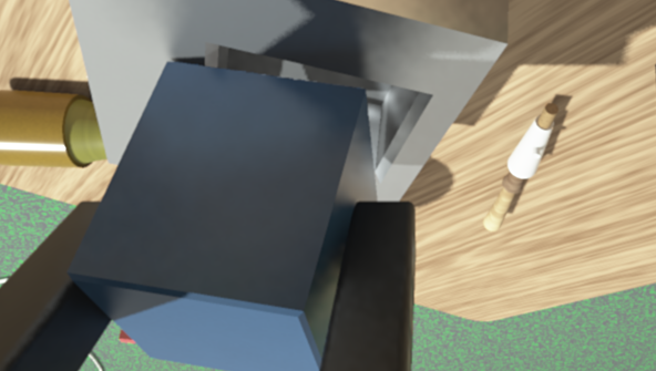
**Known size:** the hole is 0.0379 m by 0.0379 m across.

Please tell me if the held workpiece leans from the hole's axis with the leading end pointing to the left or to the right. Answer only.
Right
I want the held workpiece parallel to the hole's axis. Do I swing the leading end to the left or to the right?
Left
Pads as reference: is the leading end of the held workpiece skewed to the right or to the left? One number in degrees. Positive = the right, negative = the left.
+10
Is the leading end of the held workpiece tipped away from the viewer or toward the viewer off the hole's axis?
Away
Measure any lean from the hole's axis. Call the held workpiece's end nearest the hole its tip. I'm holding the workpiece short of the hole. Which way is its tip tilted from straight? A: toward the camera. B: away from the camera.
B
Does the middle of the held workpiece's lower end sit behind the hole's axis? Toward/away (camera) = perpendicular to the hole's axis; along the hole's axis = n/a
No
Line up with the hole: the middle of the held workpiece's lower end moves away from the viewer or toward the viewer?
Away
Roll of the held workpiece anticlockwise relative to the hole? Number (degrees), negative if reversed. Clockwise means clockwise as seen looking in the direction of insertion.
+18
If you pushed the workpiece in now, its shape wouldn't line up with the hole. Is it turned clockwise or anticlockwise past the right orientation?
It's turned anticlockwise past it.
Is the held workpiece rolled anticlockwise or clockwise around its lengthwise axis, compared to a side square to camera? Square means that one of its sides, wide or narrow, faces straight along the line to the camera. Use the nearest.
Anticlockwise
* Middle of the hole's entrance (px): [307, 124]
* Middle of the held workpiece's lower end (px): [284, 134]
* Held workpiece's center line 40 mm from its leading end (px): [222, 314]
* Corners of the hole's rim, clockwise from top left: [217, 51], [420, 97], [374, 179], [211, 147]
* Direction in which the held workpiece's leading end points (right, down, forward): [0.17, -0.86, 0.48]
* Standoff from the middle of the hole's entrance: 4.3 mm
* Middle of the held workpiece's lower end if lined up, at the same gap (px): [304, 142]
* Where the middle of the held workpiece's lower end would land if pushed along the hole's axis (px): [287, 116]
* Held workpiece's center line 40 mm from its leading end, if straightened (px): [253, 326]
